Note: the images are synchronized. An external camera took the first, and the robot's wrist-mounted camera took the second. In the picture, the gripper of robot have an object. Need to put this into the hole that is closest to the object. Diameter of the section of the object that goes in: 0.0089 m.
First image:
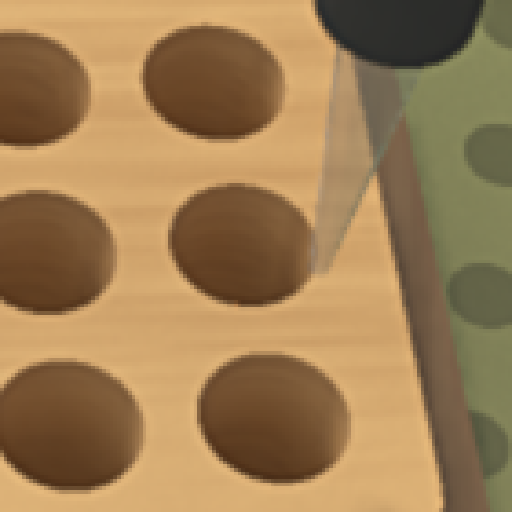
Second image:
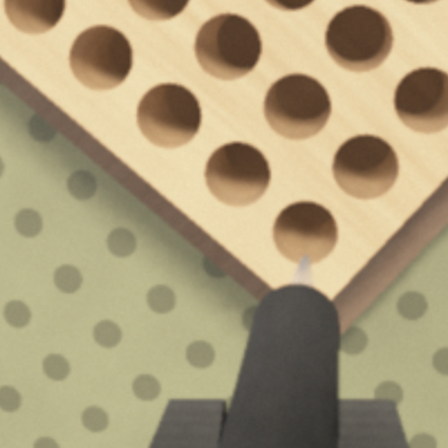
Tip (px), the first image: [318, 268]
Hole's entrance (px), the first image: [274, 417]
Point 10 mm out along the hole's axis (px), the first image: [289, 364]
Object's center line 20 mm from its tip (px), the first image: [353, 146]
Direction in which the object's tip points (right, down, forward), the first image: [-0.02, 0.60, 0.80]
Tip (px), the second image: [305, 259]
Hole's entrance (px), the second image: [305, 232]
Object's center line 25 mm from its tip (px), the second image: [300, 295]
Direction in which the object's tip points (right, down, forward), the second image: [0.00, -0.32, 0.95]
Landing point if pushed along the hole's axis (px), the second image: [309, 231]
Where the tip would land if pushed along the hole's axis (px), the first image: [277, 409]
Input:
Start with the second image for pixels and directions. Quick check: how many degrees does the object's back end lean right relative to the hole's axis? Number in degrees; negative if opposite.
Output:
0
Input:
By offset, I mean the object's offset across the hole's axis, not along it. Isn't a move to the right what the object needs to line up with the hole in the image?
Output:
No
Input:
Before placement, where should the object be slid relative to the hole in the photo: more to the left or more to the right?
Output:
It should be slid more to the left.
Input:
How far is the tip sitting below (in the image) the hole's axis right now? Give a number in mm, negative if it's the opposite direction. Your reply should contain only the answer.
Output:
0
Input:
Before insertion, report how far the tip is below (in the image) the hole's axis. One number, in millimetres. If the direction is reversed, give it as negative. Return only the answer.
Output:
0
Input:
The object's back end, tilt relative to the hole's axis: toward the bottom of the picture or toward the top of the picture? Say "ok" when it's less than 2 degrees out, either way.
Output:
ok
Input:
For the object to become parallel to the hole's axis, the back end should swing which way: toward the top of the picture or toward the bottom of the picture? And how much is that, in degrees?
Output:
0 degrees
